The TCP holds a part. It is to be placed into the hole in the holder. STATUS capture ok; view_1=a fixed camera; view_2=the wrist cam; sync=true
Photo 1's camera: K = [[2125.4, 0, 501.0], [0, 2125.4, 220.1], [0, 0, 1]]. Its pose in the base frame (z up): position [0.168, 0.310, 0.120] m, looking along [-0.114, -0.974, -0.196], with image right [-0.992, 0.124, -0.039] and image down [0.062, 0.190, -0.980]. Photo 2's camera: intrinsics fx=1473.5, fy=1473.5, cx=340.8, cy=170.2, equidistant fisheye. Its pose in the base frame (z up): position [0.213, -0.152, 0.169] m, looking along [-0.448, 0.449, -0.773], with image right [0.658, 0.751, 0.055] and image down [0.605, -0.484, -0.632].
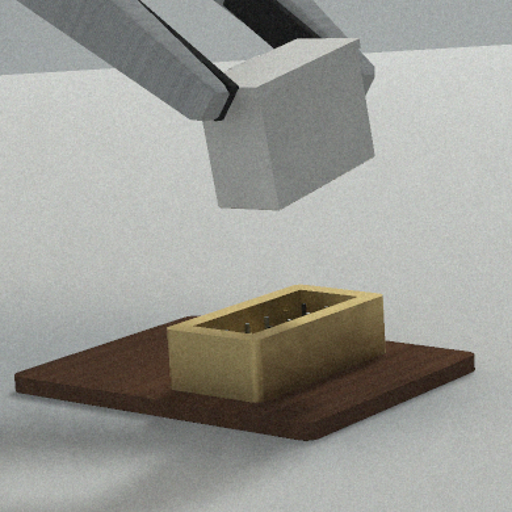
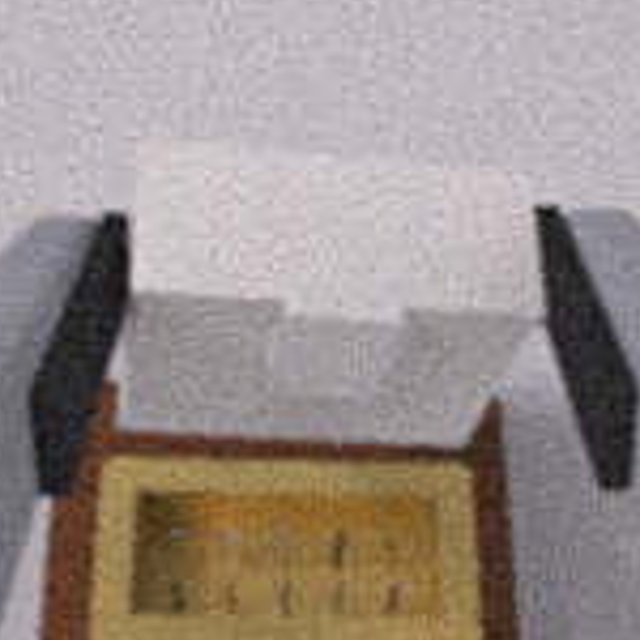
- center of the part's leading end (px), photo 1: (298, 182)
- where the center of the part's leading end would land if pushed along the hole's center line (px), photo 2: (284, 496)
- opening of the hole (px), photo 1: (277, 310)
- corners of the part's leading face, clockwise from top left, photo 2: (121, 298), (448, 319), (462, 447), (117, 430)
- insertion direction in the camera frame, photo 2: [-0.06, 0.63, 0.77]
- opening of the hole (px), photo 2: (286, 554)
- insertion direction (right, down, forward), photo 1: [0.04, 0.98, 0.20]

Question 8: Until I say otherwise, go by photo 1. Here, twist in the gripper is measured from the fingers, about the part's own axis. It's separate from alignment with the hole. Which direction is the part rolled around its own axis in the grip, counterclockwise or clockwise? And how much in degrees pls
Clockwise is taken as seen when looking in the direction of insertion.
counterclockwise, 2°
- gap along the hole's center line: 26.6 mm

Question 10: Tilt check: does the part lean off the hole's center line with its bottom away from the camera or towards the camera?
away
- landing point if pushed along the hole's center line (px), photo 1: (306, 314)
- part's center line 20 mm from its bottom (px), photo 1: (281, 83)
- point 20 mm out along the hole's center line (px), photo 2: (291, 470)
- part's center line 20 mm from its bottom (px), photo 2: (331, 257)

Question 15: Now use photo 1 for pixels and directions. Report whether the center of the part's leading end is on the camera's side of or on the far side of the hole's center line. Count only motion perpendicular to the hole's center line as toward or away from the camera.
camera's side

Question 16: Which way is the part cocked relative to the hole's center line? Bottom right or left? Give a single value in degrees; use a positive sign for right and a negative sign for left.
6

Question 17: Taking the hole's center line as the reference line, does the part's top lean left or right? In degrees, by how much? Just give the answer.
left, 6°
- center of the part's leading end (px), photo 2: (290, 373)

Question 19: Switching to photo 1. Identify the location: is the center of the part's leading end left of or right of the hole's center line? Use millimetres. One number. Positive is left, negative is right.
-5.7

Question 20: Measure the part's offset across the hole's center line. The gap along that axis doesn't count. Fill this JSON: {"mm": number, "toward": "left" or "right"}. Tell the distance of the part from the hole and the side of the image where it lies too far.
{"mm": 5.7, "toward": "right"}

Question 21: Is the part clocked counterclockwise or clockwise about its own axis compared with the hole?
counterclockwise

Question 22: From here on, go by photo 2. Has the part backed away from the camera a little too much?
Yes

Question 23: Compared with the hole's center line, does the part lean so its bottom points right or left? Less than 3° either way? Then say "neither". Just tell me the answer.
left

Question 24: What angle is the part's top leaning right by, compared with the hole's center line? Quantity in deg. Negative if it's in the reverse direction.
9

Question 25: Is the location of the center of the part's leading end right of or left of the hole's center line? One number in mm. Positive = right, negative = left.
-0.6
